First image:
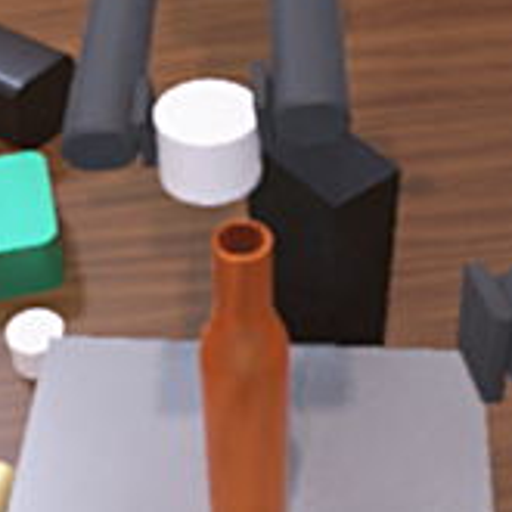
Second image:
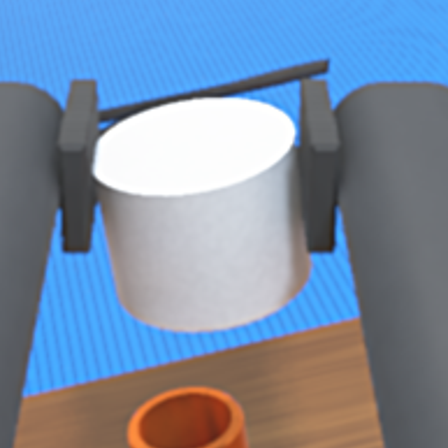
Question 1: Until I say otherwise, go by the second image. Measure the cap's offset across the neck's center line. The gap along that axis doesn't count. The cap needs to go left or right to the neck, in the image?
Left

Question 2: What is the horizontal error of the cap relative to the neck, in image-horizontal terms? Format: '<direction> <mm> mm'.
right 5.2 mm

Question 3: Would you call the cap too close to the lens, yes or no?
Yes

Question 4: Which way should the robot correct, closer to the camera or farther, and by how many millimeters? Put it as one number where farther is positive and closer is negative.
+1.2 mm
